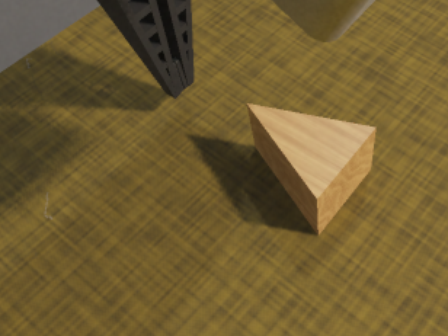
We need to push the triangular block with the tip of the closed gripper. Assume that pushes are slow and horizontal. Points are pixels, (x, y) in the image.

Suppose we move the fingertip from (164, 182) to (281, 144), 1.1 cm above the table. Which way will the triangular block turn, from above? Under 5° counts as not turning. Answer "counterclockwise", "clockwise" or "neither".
clockwise
